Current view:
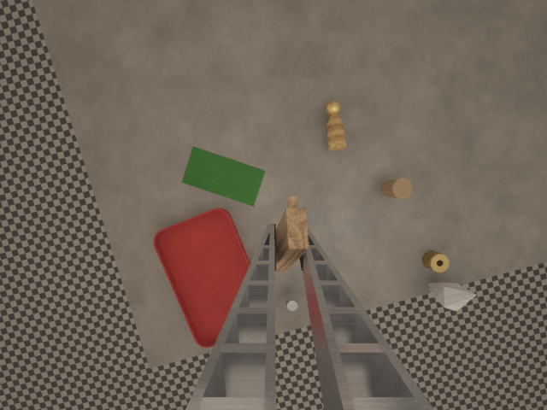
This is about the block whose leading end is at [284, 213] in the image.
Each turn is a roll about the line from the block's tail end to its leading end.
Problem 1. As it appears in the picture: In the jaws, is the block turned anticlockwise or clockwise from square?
clockwise
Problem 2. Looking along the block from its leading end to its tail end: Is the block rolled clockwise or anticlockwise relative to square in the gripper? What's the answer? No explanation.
anticlockwise
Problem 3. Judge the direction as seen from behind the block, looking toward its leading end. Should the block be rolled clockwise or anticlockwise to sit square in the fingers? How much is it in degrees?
anticlockwise, 9.3°
